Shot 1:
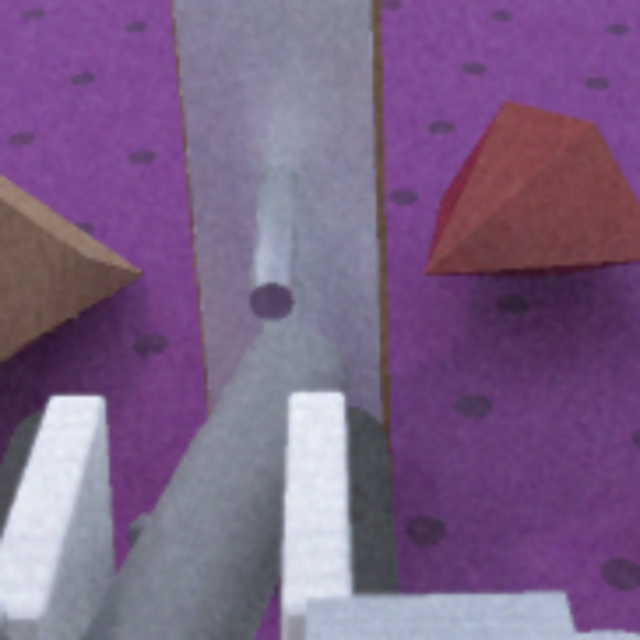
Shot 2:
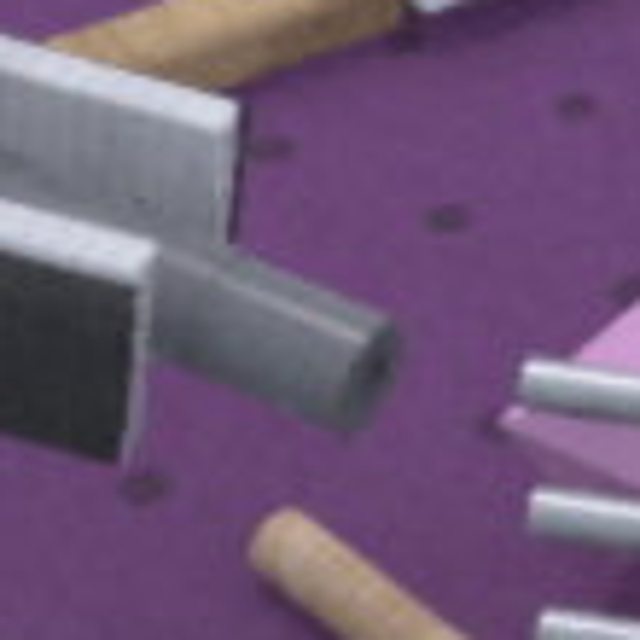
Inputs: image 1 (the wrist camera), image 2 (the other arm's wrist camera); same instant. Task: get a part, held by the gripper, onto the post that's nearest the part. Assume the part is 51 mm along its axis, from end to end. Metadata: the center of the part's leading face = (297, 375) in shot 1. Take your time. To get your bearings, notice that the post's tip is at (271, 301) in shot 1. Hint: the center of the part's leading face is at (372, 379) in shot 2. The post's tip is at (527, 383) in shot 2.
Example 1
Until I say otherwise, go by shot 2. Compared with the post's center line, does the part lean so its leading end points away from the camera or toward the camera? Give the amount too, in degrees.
Toward, 6 degrees

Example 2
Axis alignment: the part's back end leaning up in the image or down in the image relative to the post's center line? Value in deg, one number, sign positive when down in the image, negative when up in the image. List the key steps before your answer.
Leading end at (372, 379)
20 mm back along its center line: (199, 305)
If it were straight, that would be at (177, 350)
The difference has a component of 48.2 px up in the image
At about 10.12 px/mm, that's 48.2 / 10.12 = 4.8 mm
Its back end leans asin(4.8 / 20) = 14° that way, so its leading end points down in the image
So: -14

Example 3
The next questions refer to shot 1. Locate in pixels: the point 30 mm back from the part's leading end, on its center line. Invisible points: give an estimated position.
(211, 552)

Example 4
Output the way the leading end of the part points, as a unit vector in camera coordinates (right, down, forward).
[0.23, -0.35, 0.91]

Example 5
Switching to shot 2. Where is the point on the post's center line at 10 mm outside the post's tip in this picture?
(430, 369)

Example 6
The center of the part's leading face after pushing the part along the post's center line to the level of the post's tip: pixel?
(517, 401)

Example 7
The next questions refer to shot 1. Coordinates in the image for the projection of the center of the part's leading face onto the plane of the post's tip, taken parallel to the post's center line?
(301, 295)

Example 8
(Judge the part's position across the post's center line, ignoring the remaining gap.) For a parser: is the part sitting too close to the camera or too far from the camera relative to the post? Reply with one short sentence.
It is too close to the camera.

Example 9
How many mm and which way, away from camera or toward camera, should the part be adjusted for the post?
1.1 mm away from the camera.

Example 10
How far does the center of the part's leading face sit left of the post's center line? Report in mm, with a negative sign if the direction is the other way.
-3.4

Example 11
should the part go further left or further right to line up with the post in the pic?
further left
